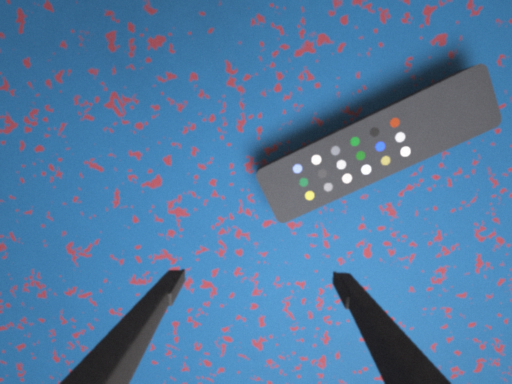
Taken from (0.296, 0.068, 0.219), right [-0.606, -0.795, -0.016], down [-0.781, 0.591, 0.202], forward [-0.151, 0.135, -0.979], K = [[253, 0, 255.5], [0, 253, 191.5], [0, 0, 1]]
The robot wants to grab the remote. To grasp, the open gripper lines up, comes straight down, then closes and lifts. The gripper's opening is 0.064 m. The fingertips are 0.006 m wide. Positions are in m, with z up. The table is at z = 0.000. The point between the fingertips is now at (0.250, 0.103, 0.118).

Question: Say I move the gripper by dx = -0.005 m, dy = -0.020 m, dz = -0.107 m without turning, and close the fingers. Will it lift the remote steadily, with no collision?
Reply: No

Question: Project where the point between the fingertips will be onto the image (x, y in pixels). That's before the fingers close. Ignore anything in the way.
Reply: (282, 200)

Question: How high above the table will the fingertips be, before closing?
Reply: 0.012 m
